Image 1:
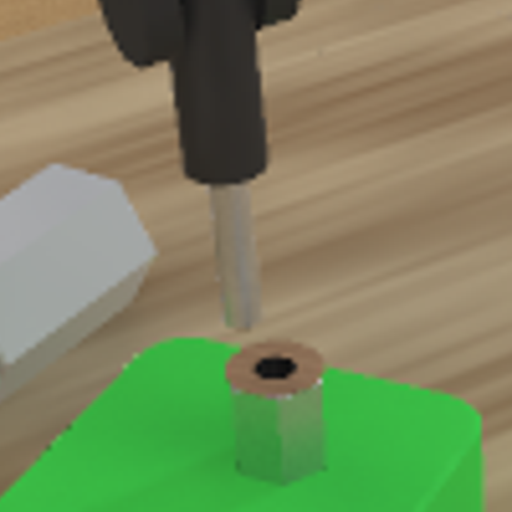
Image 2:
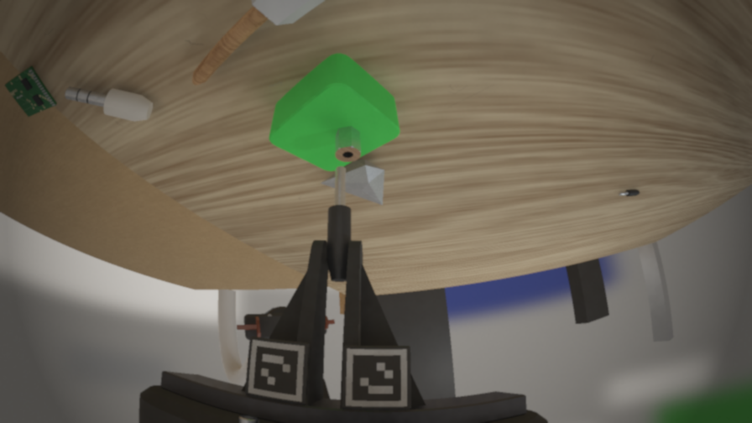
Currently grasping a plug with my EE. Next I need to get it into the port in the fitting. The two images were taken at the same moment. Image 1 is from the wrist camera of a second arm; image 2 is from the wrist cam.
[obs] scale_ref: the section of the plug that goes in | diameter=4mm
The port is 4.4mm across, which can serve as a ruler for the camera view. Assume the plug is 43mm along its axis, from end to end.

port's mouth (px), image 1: (274, 368)
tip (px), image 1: (244, 322)
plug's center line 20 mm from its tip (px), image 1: (223, 146)
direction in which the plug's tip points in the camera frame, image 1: [0.08, 0.83, 0.55]
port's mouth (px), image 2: (347, 154)
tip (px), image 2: (340, 168)
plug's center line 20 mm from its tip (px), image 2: (339, 215)
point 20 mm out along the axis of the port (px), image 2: (349, 199)
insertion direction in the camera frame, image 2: [-0.08, -0.92, 0.38]
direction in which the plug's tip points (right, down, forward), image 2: [-0.04, -0.92, 0.40]
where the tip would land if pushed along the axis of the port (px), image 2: (340, 155)
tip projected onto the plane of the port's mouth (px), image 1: (247, 375)
